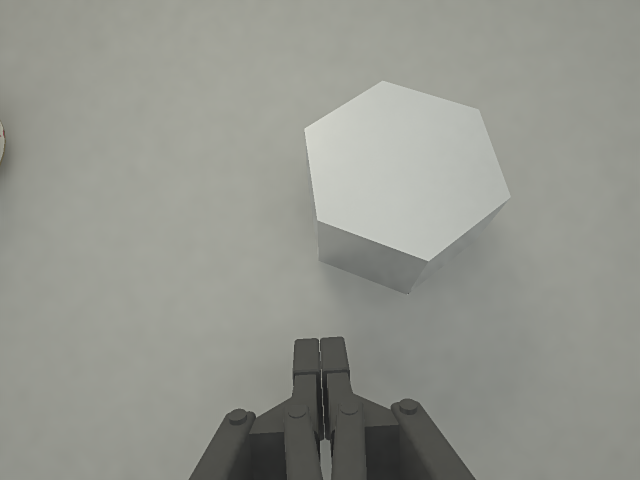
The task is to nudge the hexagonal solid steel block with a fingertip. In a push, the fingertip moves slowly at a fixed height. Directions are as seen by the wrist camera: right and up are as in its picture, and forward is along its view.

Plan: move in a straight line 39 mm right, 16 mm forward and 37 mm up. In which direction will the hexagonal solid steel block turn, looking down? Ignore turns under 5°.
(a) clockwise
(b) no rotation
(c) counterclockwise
c

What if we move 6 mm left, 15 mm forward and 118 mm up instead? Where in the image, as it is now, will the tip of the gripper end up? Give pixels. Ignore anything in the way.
[306, 58]

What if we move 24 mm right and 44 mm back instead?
[414, 424]

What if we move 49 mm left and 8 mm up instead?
[183, 348]

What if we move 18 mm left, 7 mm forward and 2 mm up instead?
[273, 358]
